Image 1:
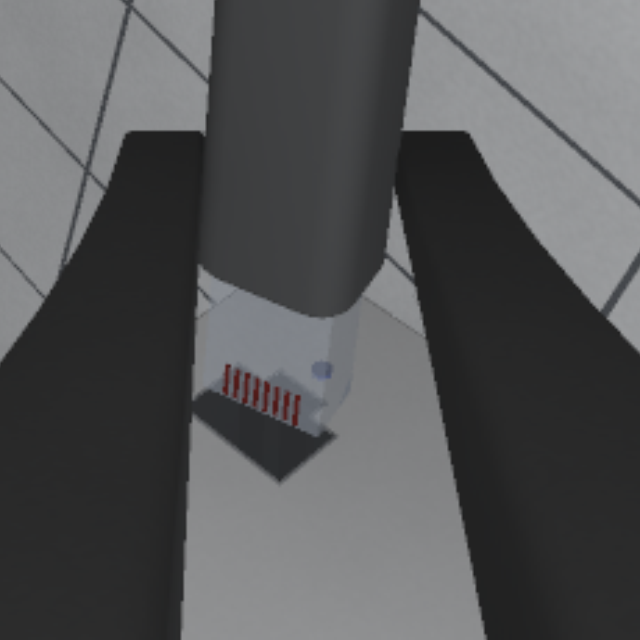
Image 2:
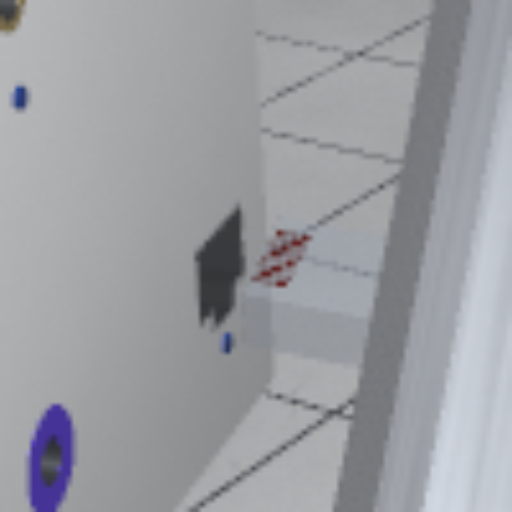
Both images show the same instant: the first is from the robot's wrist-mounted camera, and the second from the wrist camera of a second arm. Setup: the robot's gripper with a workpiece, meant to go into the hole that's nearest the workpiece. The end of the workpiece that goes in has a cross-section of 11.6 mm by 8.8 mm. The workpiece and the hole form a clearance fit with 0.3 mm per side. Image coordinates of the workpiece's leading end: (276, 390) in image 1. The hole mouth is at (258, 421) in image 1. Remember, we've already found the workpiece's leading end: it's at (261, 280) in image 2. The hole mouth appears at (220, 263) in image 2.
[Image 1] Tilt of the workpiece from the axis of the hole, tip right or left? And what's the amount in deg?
4 degrees left
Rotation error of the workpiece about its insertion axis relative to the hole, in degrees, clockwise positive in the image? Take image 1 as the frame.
-16
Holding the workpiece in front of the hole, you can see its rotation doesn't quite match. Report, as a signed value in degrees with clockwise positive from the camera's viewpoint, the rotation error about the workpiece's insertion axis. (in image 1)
-16 degrees
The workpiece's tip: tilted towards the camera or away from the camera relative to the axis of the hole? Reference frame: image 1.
Towards
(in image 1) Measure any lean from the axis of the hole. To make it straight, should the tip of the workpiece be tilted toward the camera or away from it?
The tip should be tilted 3° away from the camera.
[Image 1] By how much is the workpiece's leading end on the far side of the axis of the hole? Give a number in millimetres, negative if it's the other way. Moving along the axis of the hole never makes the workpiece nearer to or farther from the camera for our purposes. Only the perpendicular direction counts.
-1
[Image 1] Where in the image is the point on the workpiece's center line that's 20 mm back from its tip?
(294, 214)
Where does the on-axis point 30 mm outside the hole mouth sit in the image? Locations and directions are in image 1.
(260, 170)
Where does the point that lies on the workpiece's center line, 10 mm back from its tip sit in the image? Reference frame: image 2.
(360, 298)
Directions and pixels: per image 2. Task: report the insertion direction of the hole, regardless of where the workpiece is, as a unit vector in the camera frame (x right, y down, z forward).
[-0.95, -0.08, 0.29]
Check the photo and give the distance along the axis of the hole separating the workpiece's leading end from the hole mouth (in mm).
5
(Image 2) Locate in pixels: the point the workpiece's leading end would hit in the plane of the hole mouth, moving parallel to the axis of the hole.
(215, 275)
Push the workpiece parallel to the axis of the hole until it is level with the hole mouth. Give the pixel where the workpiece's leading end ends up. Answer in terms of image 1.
(275, 427)
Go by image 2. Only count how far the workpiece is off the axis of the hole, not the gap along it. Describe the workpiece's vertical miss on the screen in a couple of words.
Too far down
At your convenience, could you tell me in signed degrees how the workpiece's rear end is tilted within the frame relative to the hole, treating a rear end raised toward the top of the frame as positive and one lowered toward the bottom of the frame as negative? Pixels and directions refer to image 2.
-5°
